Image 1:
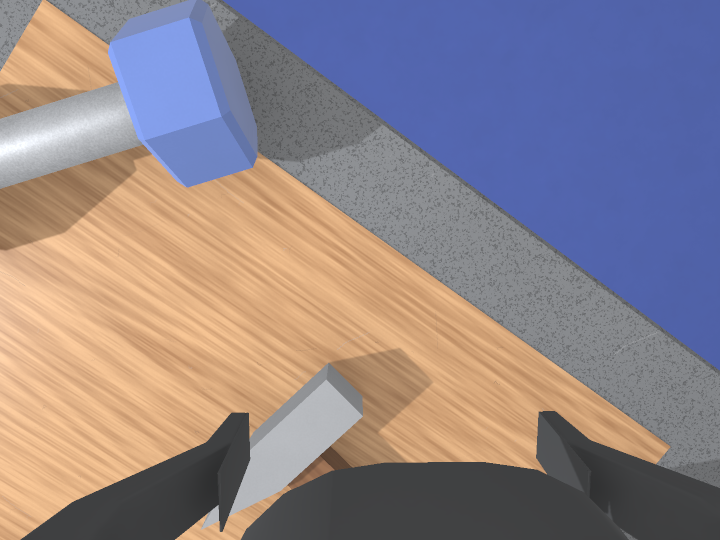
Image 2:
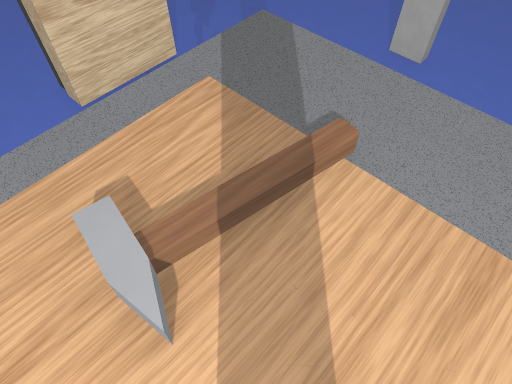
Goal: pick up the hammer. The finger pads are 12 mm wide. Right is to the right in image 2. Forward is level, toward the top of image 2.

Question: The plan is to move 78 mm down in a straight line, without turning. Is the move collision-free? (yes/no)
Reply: yes
